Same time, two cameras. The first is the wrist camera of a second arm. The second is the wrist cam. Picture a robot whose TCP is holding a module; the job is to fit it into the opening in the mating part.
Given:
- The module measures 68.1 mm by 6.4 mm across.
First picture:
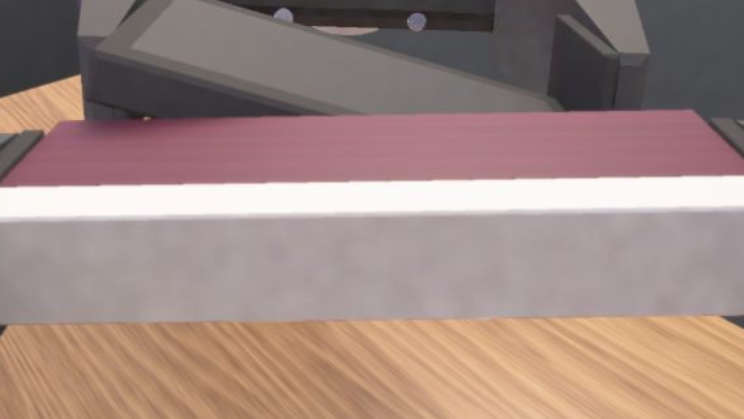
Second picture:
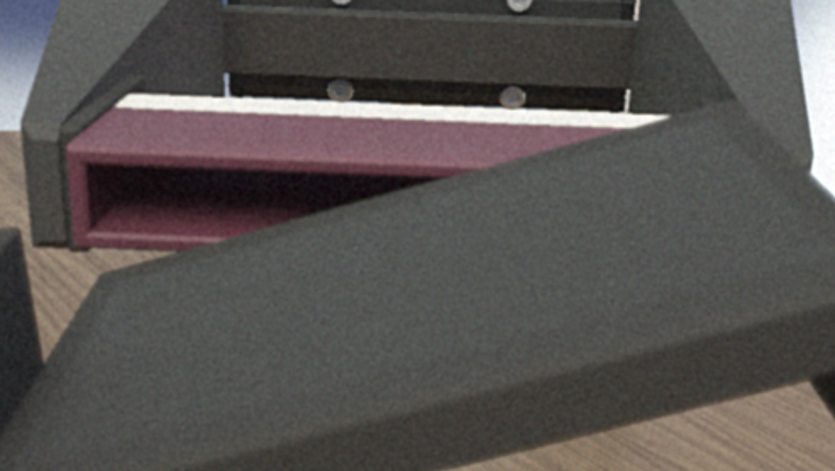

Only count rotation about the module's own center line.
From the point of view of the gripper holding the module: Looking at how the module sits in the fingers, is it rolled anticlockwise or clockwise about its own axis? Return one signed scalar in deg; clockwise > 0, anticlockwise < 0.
-15
